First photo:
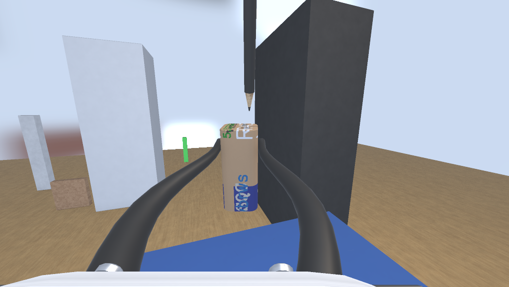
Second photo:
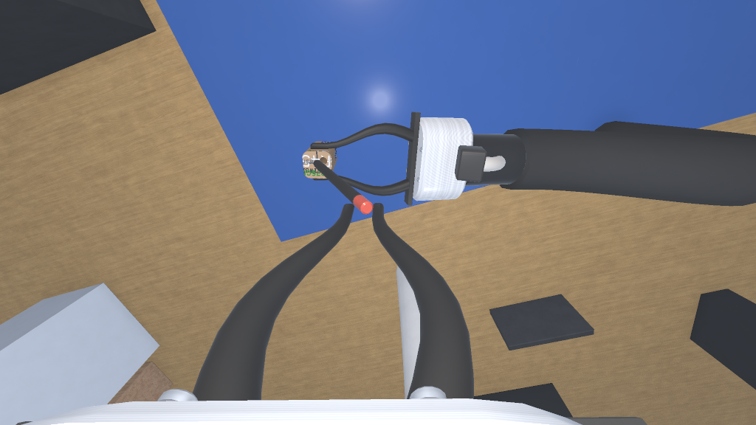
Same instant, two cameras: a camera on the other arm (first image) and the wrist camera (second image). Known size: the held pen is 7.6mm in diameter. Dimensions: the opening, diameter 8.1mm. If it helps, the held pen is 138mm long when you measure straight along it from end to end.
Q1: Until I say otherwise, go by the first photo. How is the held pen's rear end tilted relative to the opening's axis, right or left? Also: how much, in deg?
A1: right, 1°

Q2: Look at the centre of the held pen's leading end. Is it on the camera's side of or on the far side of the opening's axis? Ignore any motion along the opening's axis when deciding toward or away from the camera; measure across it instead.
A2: far side

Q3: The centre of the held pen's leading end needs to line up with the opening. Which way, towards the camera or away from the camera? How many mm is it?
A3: towards, 7.5 mm

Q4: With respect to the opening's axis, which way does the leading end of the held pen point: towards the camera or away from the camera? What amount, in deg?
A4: away, 21°

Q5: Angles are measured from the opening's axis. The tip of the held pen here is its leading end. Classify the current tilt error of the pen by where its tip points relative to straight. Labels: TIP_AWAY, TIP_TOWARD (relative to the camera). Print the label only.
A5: TIP_AWAY
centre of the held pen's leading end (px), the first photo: [249, 110]
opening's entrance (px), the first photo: [245, 127]
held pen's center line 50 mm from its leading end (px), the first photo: [249, 36]
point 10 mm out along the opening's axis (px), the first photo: [245, 114]
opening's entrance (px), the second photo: [323, 161]
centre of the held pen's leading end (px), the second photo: [313, 160]
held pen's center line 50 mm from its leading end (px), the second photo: [326, 172]
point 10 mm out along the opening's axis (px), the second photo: [322, 163]
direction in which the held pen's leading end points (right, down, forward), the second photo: [-0.42, -0.36, 0.83]
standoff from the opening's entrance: 12.0 mm
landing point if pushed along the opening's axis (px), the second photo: [315, 158]
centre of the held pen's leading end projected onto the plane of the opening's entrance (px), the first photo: [249, 126]

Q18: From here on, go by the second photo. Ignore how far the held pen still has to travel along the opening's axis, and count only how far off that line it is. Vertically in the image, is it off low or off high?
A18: High
